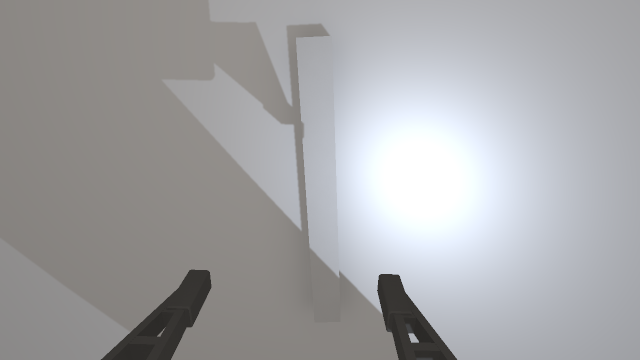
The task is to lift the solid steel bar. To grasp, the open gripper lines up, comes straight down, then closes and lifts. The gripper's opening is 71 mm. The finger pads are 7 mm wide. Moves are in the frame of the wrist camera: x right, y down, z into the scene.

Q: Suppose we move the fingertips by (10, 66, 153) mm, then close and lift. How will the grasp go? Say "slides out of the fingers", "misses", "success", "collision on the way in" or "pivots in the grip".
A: pivots in the grip

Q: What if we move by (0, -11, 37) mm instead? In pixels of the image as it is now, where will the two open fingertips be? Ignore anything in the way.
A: (233, 238) and (365, 241)

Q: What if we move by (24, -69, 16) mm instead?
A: (272, 124) and (421, 127)

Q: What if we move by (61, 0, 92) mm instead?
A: (340, 240) and (441, 242)

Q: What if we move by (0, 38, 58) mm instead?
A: (243, 313) and (360, 316)
